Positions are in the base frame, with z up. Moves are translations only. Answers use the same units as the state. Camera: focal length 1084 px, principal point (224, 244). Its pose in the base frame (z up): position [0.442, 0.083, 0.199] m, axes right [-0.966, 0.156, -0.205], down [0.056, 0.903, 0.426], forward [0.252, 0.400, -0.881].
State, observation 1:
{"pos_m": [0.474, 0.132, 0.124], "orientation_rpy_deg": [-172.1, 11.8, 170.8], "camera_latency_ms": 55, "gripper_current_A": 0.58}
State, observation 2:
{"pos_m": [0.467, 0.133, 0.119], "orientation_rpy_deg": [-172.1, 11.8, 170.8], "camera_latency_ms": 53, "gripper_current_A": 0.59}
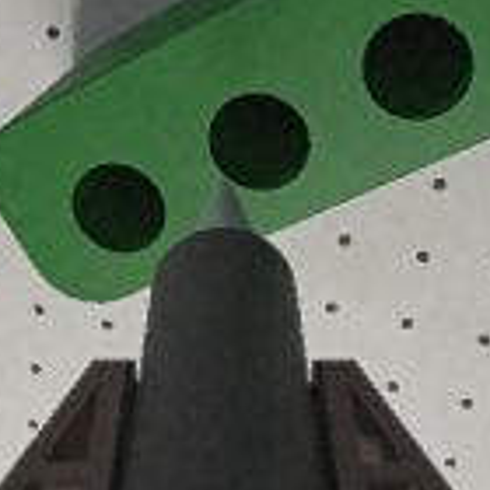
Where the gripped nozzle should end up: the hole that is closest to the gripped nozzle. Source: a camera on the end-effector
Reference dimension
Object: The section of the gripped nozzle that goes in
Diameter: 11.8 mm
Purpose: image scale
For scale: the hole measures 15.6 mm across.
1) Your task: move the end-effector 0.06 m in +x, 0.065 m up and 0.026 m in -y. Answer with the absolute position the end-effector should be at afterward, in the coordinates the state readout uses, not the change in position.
[0.527, 0.107, 0.184]
